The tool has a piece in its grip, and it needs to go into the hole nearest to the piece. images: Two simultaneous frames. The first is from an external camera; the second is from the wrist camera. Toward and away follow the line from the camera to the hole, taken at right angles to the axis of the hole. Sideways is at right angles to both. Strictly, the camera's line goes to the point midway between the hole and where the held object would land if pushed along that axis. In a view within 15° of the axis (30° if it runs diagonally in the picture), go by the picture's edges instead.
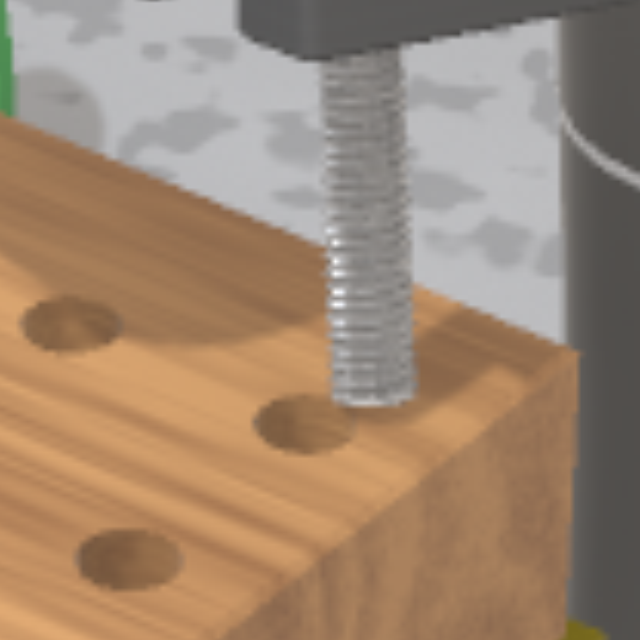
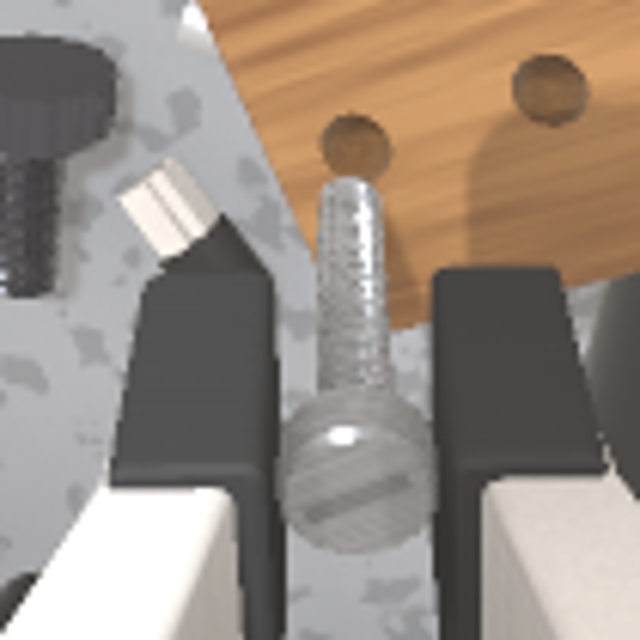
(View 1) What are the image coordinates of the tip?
(373, 395)
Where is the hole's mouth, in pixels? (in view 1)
(305, 424)
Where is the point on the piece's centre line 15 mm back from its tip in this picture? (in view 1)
(365, 179)
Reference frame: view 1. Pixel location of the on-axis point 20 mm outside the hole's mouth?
(314, 171)
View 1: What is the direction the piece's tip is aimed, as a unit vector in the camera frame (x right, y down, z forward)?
[0.02, 0.96, 0.27]
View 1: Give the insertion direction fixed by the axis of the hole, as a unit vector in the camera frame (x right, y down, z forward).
[-0.07, 0.85, 0.53]
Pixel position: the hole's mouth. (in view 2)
(355, 148)
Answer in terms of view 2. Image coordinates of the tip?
(349, 201)
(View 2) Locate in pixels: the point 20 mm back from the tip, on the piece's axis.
(353, 340)
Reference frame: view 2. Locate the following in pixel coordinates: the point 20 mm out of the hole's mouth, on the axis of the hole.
(289, 255)
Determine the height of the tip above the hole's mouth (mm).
1.0
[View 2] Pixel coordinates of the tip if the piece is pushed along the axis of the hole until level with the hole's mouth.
(352, 197)
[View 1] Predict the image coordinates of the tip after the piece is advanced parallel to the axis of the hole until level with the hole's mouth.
(373, 406)
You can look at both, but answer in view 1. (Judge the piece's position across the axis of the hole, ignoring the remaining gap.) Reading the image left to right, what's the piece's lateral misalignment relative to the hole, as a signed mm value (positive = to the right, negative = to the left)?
+4.4 mm
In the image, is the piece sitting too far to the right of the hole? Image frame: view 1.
Yes
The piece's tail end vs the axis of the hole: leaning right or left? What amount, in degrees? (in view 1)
4° left
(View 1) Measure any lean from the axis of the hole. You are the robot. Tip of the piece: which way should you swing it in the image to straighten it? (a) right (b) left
b
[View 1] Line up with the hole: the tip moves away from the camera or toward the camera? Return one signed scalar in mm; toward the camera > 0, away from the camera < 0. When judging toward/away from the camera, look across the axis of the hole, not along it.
2.3
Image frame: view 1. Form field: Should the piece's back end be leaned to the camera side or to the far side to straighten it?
The back end should be leaned 17° to the camera side.
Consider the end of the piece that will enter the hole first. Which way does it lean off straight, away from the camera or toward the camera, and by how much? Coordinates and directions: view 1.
Toward the camera, 17°
